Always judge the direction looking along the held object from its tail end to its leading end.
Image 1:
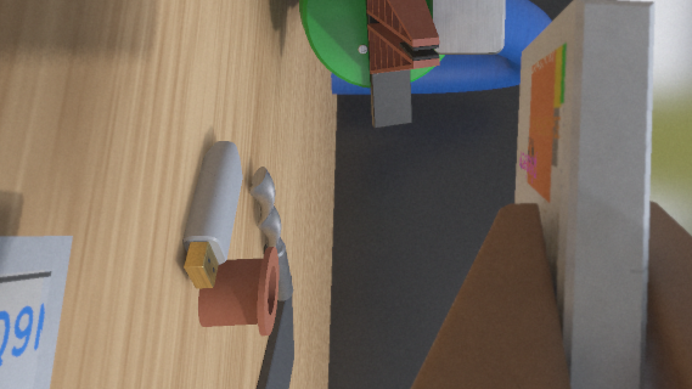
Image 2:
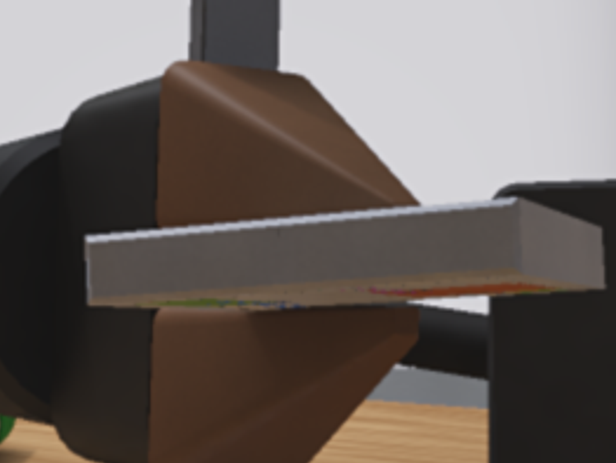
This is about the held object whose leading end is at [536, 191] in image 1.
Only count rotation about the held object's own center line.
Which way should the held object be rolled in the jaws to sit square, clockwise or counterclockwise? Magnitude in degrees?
5 degrees counterclockwise
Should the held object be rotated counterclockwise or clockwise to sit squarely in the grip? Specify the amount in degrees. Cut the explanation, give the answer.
5 degrees counterclockwise
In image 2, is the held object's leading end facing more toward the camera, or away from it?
Toward
